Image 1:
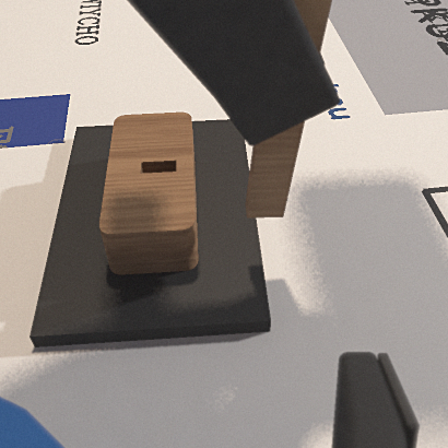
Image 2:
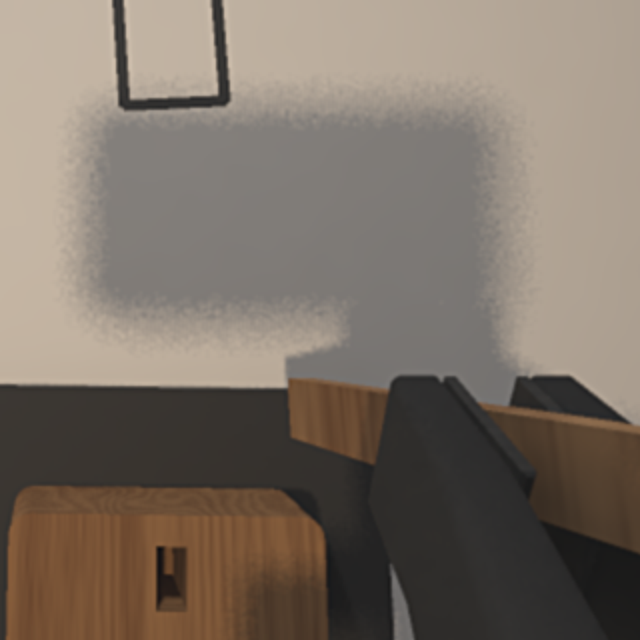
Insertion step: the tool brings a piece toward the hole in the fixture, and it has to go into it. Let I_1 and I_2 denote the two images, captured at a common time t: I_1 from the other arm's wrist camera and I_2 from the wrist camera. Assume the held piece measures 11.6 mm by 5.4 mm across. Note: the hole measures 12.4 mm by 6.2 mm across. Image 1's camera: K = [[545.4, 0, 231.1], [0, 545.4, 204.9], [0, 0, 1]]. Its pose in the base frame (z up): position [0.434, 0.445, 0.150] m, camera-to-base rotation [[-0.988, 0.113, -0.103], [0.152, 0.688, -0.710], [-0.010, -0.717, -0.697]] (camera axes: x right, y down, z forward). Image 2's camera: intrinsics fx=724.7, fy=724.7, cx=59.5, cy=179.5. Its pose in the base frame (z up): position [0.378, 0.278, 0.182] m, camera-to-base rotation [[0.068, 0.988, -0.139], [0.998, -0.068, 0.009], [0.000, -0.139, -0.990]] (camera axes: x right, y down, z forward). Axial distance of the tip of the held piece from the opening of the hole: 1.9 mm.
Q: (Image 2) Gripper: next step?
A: Swing the piece's tail end 8° left and 3° down in the image, pivoting on its tip. Shift the piece 27.2 mm left and 33.8 mm down in the image. Then slide it straight in.
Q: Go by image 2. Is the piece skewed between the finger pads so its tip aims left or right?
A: left
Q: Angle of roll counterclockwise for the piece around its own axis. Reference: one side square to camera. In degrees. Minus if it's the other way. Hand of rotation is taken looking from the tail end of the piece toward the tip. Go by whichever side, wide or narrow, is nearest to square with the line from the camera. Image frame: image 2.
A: 13
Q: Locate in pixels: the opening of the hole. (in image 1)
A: (158, 166)
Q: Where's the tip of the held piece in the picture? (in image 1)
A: (264, 210)
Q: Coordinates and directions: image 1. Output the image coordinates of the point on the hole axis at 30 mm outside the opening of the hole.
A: (148, 93)
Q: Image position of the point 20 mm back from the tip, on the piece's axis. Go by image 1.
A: (271, 168)
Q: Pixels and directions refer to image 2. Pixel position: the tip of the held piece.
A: (301, 407)
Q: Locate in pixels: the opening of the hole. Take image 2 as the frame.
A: (171, 579)
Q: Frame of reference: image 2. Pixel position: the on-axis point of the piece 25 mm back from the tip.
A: (369, 423)
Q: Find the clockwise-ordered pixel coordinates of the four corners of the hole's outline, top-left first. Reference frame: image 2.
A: (155, 546), (186, 546), (187, 612), (156, 611)
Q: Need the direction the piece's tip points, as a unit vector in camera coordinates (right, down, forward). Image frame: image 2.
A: [-0.14, 0.20, 0.97]
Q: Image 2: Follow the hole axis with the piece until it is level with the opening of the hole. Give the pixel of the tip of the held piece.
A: (298, 405)
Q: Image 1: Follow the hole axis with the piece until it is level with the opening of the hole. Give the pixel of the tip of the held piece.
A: (264, 215)
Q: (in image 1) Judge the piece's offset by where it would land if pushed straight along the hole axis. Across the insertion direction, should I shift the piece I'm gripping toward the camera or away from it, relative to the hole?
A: I should shift it away from the camera.
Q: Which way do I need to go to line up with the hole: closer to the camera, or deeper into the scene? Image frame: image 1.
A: Deeper into the scene.
